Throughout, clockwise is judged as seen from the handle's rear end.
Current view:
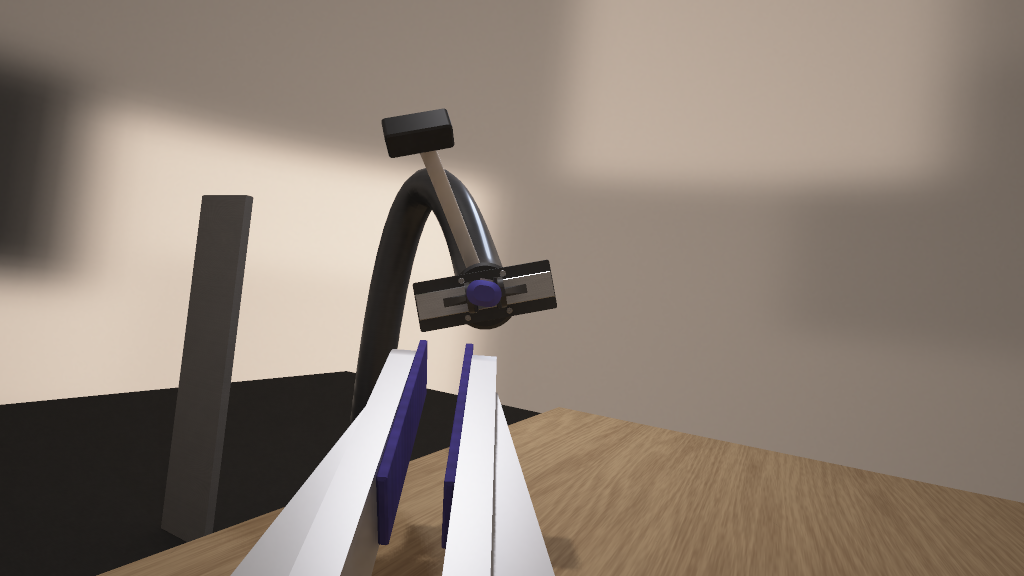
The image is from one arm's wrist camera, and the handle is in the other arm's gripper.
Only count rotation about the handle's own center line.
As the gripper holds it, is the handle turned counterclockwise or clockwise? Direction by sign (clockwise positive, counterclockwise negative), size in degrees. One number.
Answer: -20.1
